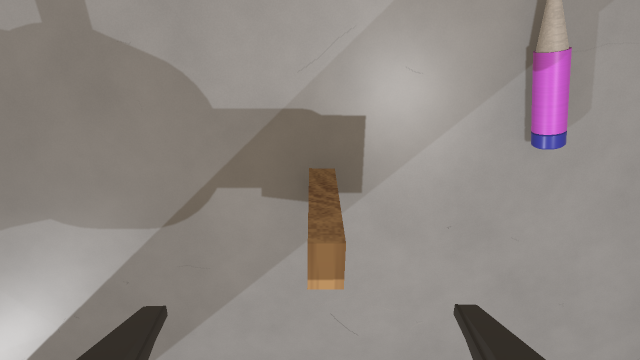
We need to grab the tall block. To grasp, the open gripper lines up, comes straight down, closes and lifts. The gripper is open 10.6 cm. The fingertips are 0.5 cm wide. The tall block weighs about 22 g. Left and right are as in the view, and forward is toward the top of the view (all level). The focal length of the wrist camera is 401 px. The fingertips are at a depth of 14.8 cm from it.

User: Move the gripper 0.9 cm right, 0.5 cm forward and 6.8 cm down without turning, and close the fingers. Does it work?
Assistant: Yes

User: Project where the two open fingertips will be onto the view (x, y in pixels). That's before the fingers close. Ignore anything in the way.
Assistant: (226, 213) and (429, 213)

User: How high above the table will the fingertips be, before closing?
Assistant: 5.5 cm

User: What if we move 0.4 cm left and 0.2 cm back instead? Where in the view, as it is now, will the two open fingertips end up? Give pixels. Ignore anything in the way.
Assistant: (157, 315) and (442, 313)

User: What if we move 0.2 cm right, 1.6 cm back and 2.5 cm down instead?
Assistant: (195, 300) and (435, 299)

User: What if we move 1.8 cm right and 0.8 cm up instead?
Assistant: (212, 324) and (512, 323)
